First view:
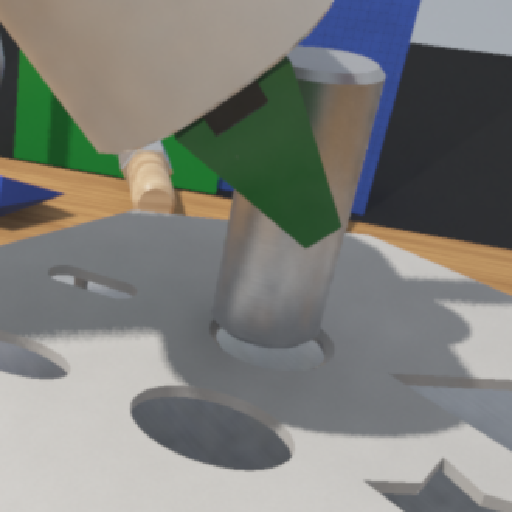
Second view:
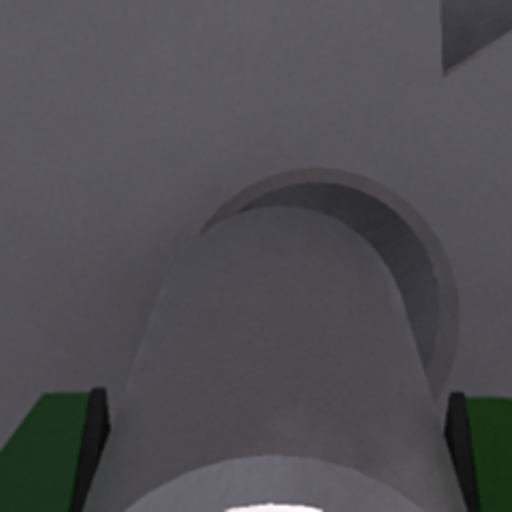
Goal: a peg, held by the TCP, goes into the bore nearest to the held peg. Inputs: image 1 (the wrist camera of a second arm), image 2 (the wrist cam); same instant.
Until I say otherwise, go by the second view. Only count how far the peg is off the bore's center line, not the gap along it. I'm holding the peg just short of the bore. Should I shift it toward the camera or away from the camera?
I should shift it toward the camera.

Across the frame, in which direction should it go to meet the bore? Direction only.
right
